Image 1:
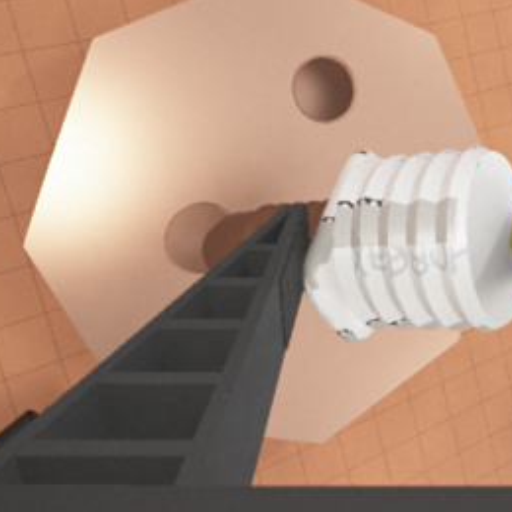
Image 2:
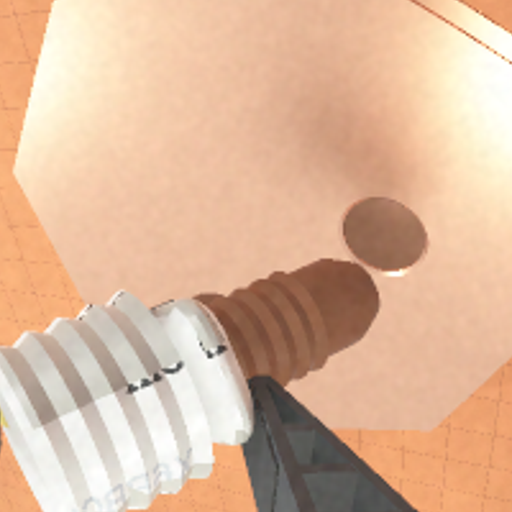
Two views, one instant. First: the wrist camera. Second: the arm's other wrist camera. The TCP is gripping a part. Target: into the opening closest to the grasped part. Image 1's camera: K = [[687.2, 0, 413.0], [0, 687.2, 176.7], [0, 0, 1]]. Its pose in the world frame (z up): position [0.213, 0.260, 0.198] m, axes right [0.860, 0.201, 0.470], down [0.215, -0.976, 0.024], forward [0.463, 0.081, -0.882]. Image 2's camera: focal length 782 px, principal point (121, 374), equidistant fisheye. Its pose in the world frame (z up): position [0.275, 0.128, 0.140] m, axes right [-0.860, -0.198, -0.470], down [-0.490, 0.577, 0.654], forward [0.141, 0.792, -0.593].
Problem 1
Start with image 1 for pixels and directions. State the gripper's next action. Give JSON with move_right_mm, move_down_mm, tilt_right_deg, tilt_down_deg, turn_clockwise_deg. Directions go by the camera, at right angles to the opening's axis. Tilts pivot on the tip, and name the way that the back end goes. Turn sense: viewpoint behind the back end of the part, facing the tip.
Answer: {"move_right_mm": 0.0, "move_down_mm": -0.4, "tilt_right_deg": -34, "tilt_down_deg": 5, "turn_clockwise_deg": 0}
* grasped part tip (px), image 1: (220, 249)
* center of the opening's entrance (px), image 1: (203, 239)
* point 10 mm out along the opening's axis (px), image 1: (210, 243)
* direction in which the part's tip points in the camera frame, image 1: [-0.88, 0.08, 0.46]
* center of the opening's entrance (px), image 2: (382, 238)
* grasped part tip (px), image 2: (359, 290)
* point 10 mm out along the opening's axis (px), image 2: (373, 259)
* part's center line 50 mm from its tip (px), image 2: (176, 378)
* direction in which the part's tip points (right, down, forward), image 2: [0.88, -0.41, 0.24]
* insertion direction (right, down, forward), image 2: [0.47, -0.65, 0.59]
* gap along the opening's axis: 23.9 mm
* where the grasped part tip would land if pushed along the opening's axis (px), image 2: (383, 236)
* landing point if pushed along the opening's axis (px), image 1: (203, 241)
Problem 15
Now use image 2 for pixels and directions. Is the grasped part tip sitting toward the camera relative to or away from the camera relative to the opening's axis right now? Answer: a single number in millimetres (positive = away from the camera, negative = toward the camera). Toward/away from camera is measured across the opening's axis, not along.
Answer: -0.4
